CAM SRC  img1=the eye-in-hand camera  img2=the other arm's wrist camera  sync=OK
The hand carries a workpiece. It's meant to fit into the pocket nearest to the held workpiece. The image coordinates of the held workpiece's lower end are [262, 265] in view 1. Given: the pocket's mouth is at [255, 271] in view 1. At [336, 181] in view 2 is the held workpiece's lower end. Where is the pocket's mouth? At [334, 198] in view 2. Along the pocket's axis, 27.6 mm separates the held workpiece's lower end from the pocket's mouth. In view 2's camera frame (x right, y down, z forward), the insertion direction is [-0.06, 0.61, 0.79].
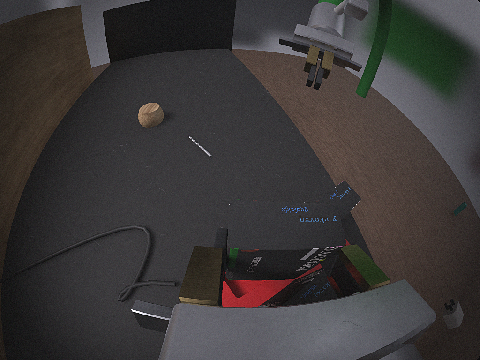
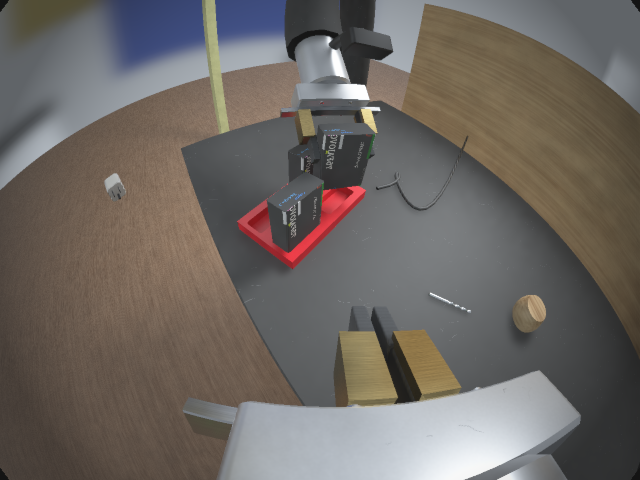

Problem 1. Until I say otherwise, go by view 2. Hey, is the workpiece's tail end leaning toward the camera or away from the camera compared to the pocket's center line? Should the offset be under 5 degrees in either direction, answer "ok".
ok
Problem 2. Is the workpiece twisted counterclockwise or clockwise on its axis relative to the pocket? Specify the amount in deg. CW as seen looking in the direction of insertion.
clockwise, 35 degrees
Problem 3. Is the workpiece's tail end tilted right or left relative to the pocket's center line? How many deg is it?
right, 3 degrees
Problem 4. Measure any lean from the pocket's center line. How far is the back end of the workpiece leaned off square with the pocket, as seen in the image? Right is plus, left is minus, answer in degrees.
3°
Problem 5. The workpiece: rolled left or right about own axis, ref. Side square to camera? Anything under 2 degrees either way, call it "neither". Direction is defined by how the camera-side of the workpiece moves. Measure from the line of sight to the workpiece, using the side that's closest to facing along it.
right
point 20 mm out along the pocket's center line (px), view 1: [260, 267]
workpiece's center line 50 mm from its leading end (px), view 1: [278, 243]
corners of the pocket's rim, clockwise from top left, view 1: [221, 276], [271, 245], [286, 265], [237, 299]
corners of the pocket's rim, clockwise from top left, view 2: [312, 205], [338, 183], [354, 191], [329, 214]
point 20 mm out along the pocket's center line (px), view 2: [336, 186]
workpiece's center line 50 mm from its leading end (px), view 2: [343, 147]
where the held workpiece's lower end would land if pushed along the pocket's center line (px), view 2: [334, 198]
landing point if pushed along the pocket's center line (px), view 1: [255, 271]
